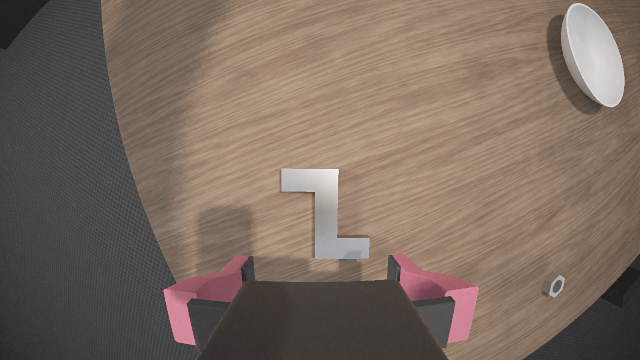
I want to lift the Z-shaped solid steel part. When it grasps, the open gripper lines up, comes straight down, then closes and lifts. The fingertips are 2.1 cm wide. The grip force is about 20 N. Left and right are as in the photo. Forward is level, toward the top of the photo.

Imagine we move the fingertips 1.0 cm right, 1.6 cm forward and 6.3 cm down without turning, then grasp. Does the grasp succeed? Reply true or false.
false

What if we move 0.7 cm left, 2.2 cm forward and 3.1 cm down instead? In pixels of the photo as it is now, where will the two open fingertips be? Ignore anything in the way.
(252, 224) and (367, 223)

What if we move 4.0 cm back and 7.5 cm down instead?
(276, 281) and (364, 281)

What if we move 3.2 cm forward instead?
(251, 218) and (390, 217)

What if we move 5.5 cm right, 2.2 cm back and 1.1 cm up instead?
(350, 315) and (472, 301)

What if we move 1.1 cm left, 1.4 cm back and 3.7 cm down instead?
(252, 269) and (359, 269)

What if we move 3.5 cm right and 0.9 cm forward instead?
(314, 258) and (443, 252)
